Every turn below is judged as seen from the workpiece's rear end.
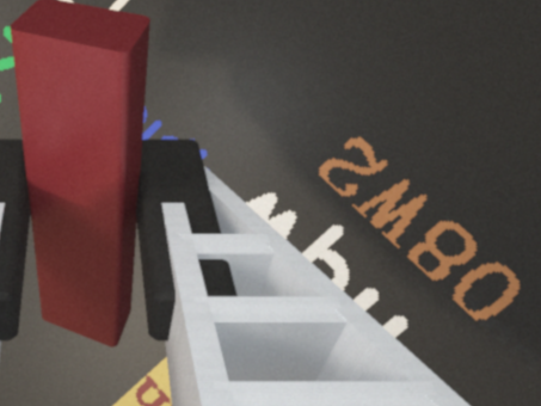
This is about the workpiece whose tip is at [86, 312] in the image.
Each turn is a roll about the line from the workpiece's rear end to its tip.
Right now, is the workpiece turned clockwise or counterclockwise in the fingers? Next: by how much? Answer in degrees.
Clockwise, 23.0°
